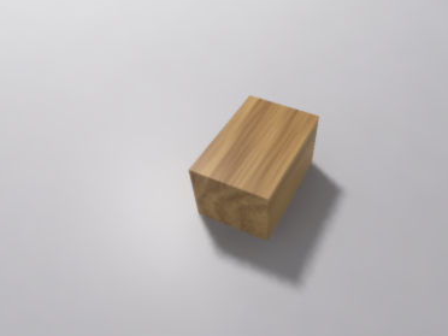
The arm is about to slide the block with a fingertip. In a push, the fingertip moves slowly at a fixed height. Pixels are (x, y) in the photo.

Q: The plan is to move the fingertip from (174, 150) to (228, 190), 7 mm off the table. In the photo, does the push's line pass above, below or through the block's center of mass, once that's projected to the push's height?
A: Below it

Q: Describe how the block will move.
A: It slides, and turns counterclockwise by about 35° (seen from above).
